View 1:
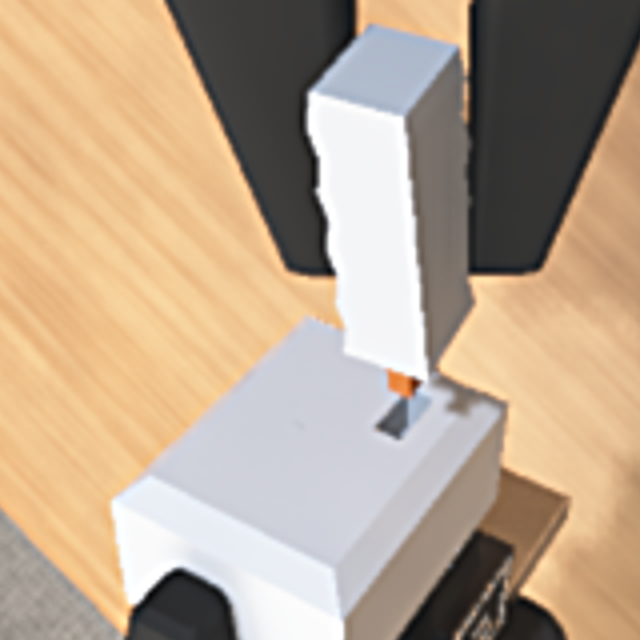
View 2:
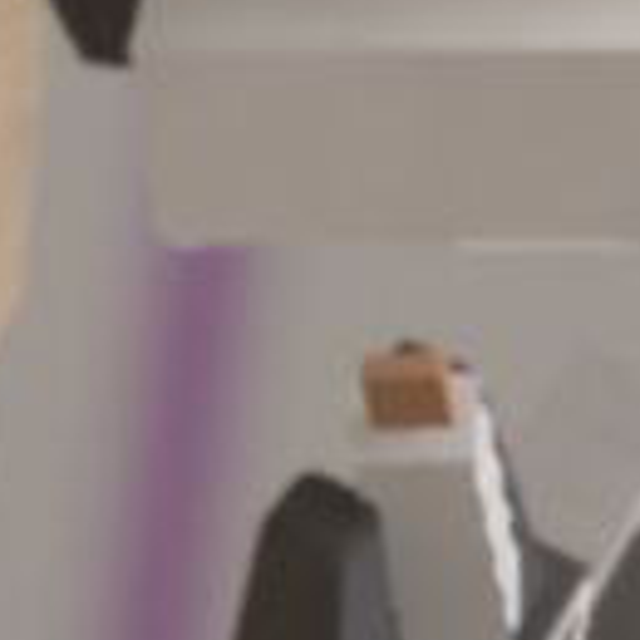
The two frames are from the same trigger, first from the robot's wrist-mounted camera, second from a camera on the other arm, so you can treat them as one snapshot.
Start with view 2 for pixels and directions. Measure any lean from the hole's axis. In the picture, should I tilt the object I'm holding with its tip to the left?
No
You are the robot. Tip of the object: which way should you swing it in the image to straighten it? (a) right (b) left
a
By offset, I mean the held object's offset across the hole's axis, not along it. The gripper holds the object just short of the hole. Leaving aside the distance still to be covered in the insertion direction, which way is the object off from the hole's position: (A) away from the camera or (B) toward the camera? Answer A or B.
B
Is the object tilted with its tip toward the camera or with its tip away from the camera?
It's tilted 2° with its tip toward the camera.
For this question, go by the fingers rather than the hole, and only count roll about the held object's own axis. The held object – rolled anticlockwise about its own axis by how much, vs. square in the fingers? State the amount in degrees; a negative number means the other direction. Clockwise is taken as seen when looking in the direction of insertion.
-27
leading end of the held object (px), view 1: [416, 371]
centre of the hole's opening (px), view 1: [405, 412]
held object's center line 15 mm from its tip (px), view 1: [402, 237]
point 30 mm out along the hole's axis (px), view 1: [423, 127]
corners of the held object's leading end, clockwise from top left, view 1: [420, 344], [441, 351], [411, 400], [389, 392]
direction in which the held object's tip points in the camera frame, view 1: [0.04, 0.68, 0.73]
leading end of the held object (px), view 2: [401, 365]
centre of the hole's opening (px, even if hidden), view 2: [314, 197]
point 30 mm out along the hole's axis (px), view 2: [329, 503]
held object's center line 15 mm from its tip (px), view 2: [435, 502]
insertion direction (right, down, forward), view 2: [0.01, -0.78, -0.63]
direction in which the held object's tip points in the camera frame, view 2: [-0.16, -0.74, -0.65]
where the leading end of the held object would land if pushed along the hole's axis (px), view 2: [400, 238]
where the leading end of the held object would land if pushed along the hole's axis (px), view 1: [409, 465]
